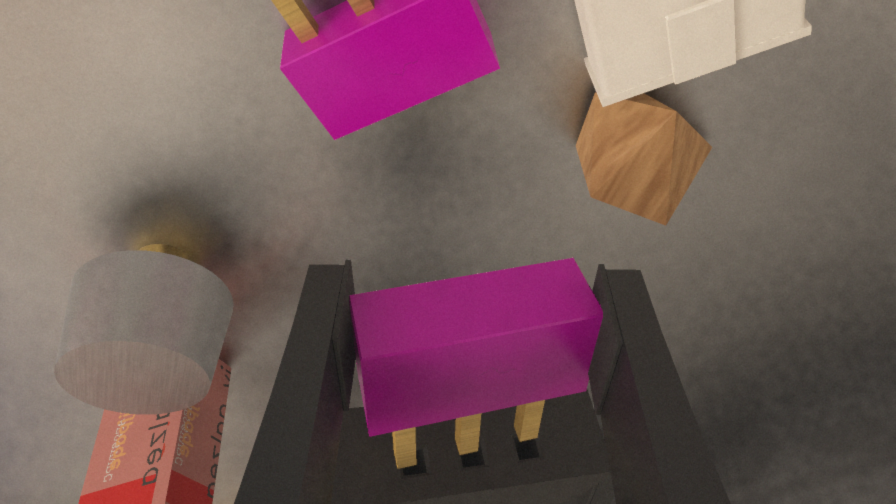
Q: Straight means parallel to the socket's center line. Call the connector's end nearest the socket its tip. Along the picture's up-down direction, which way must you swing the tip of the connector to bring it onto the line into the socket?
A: Upward
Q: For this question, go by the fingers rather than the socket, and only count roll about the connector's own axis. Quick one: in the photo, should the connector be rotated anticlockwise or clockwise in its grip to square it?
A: It should be rotated clockwise in its grip.
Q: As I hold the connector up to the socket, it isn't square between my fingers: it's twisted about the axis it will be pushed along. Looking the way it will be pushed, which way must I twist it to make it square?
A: Clockwise
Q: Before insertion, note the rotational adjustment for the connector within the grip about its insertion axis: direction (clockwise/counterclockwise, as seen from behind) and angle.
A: Clockwise, 14.6°
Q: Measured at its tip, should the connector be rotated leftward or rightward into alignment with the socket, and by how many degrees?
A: Leftward, 11.8°
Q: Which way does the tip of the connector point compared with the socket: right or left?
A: Right
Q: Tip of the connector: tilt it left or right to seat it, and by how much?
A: Left by 11.8°
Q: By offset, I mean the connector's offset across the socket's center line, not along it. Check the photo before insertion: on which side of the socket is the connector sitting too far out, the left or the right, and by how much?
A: The left, 2.6 mm
